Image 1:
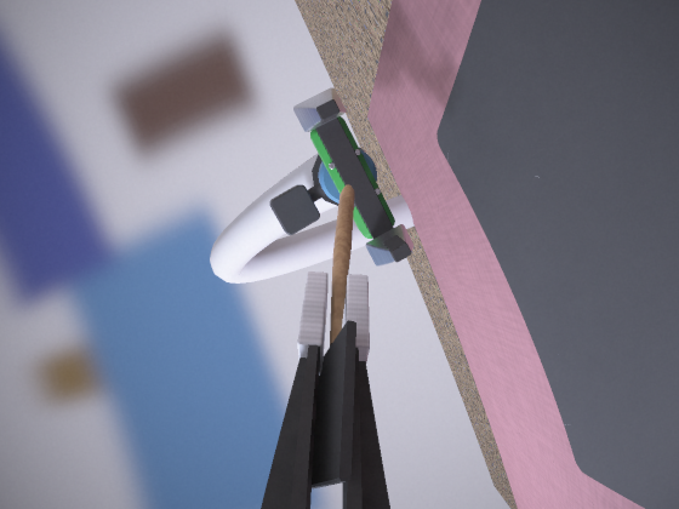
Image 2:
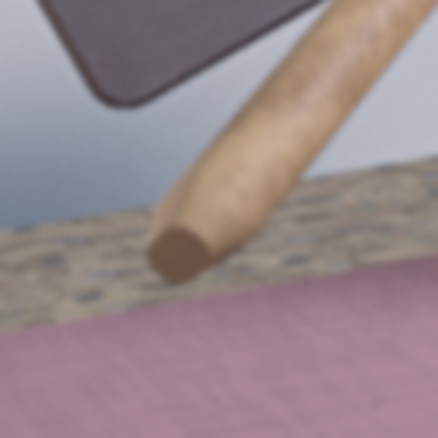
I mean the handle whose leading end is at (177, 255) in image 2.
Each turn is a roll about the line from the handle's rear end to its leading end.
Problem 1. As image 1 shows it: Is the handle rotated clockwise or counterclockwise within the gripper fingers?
clockwise

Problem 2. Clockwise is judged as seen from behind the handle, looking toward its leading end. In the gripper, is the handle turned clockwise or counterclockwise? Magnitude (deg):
15° clockwise
